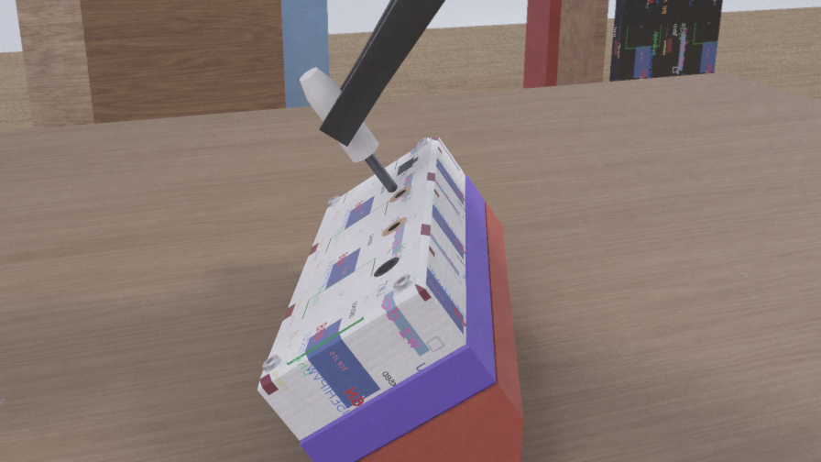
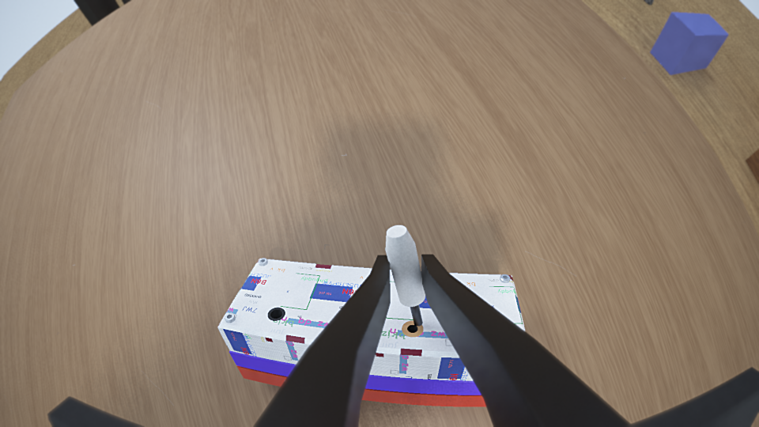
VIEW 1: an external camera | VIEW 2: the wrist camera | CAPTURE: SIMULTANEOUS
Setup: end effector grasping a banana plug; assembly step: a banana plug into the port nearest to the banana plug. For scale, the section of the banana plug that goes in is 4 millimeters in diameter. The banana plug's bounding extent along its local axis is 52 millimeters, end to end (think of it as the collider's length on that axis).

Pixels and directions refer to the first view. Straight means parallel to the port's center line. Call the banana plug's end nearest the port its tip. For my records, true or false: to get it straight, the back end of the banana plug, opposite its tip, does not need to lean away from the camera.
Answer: False
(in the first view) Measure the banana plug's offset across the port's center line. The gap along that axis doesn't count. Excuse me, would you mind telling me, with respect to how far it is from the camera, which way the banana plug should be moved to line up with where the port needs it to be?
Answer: Nearer the camera
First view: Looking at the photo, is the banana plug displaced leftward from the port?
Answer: Yes
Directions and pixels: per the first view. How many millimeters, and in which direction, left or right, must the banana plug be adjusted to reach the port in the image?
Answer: 1.1 mm, right
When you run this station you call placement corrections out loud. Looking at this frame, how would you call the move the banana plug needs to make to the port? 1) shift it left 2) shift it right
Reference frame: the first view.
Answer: 2
